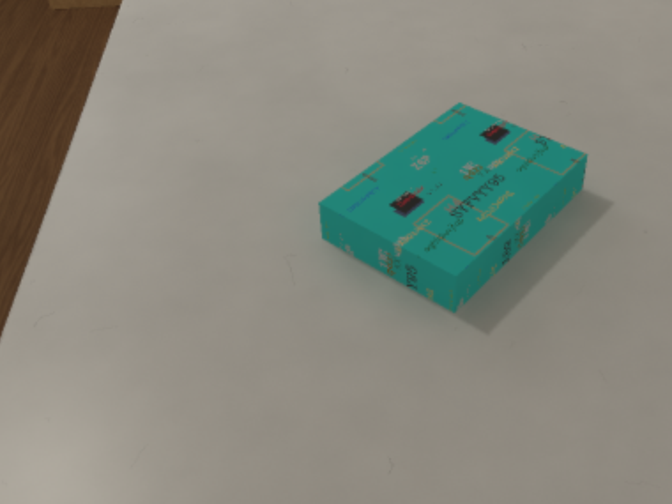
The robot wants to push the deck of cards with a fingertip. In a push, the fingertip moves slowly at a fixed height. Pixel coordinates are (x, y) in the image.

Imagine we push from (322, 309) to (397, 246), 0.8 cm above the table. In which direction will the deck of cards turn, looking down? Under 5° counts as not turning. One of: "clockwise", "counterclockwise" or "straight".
straight
